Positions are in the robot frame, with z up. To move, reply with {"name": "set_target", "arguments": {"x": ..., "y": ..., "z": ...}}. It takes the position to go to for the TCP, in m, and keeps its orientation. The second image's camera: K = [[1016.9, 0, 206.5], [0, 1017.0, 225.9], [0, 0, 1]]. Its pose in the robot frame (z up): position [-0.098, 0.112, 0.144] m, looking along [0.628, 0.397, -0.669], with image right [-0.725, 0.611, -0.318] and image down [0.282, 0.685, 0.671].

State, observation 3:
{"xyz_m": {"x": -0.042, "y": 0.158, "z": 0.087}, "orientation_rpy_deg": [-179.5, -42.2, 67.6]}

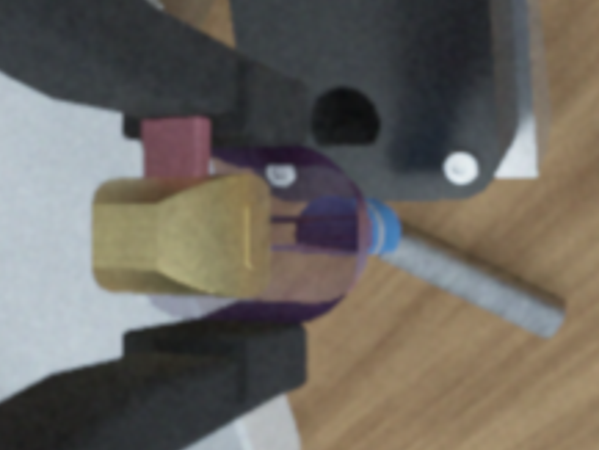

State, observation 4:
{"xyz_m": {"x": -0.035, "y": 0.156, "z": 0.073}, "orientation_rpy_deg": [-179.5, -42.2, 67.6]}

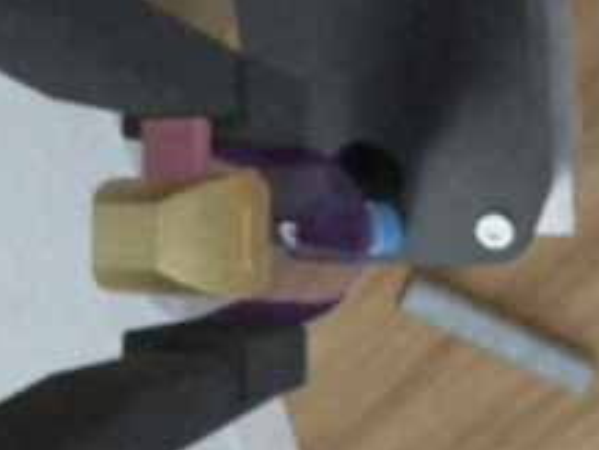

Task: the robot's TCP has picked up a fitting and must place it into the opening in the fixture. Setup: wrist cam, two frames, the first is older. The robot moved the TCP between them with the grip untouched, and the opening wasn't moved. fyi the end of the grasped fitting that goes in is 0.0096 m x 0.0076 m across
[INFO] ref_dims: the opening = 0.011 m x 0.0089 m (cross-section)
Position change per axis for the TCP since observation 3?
{"x": 0.007, "y": -0.002, "z": -0.014}
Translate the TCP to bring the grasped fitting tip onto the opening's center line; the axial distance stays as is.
{"name": "set_target", "arguments": {"x": -0.037, "y": 0.150, "z": 0.070}}
